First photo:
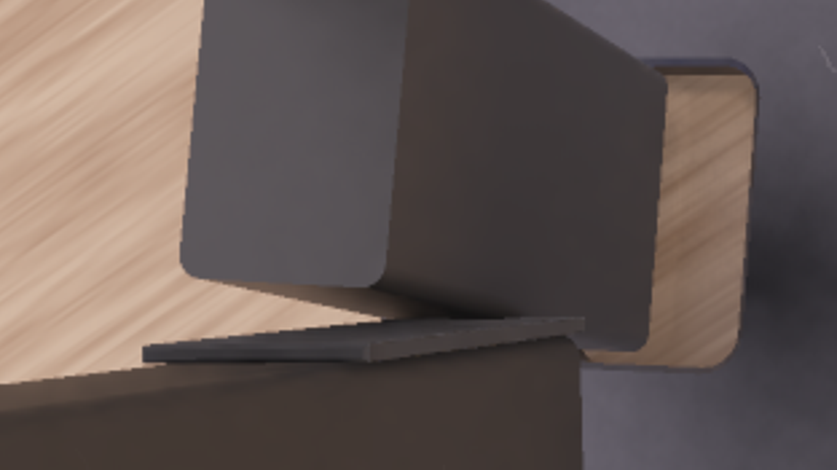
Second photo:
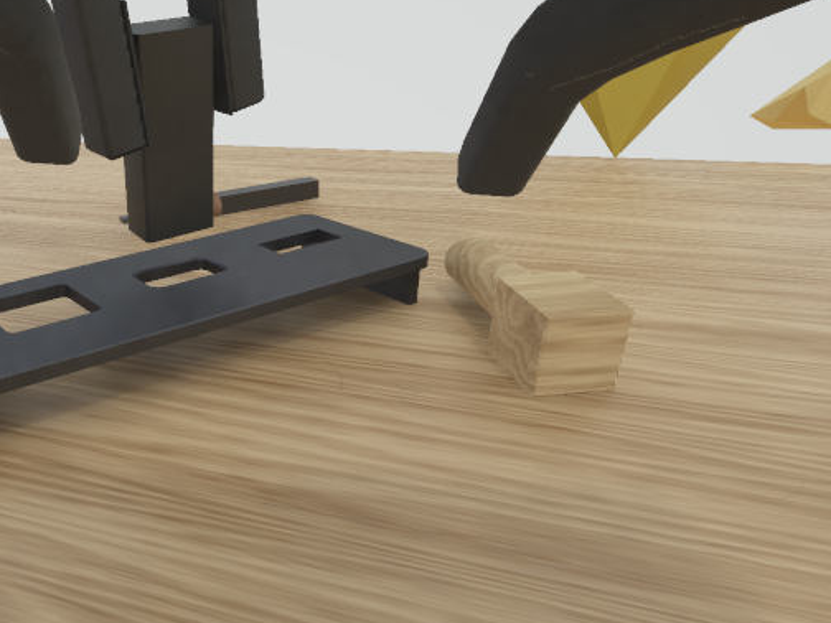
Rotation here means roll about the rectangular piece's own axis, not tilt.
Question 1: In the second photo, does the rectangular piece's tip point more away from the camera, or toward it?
Away

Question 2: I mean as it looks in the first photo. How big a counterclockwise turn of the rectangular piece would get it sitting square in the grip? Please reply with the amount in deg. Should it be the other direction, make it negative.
+4

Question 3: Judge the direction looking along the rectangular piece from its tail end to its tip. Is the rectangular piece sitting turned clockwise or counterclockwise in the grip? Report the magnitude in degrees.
Clockwise, 4°

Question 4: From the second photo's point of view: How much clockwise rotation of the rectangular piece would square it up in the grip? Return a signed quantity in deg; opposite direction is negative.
-4
